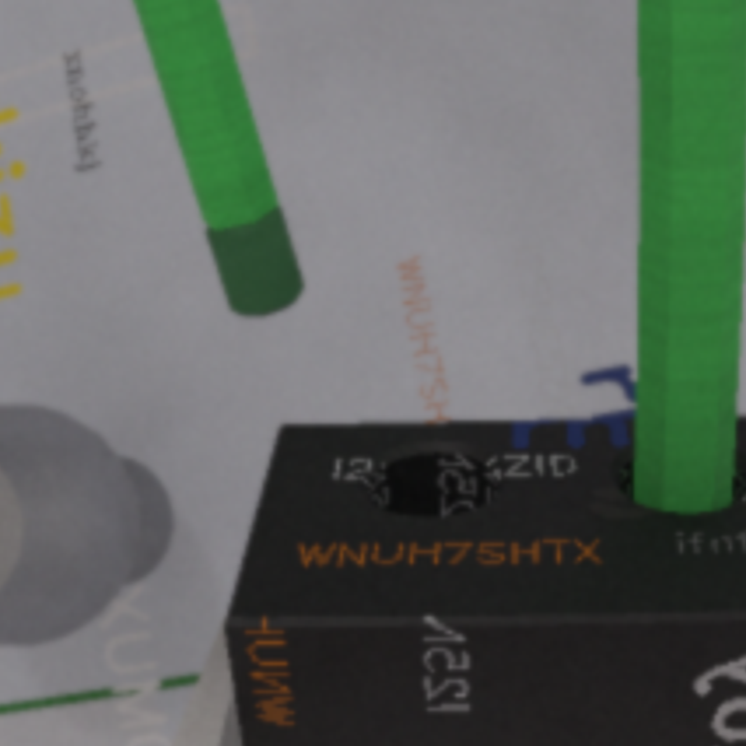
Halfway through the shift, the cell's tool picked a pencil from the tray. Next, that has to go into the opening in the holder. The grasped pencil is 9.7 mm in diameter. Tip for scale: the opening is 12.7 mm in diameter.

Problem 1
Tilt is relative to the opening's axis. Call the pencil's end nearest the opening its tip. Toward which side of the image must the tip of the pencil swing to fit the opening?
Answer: Left
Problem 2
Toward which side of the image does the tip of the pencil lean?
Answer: Right
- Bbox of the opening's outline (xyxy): [367, 444, 497, 511]
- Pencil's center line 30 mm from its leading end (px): (198, 74)
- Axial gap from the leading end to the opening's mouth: 0.8 mm
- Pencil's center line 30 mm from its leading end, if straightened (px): (244, 66)
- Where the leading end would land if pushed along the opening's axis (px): (269, 309)
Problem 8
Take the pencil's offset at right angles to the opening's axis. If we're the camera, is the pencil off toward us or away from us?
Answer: away from us
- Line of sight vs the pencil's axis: 68.6 deg
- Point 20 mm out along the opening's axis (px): (422, 287)
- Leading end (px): (269, 303)
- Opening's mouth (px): (432, 477)
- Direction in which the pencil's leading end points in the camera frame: [0.25, 0.85, 0.47]
